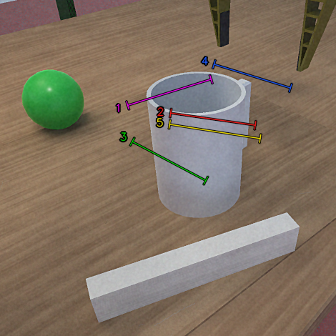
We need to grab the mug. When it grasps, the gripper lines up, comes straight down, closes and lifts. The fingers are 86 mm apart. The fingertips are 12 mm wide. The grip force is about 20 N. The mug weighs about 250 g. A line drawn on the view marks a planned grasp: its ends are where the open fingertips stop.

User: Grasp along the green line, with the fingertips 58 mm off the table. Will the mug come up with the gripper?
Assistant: No
